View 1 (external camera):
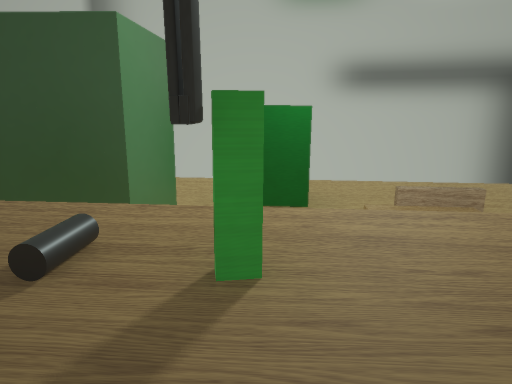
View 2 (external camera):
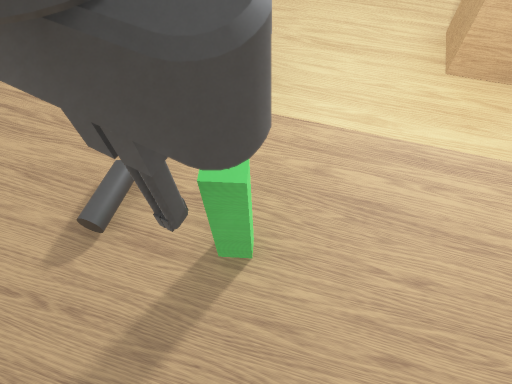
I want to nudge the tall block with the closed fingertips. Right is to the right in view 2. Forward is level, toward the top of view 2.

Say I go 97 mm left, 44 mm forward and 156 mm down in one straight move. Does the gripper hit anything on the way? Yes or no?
Yes
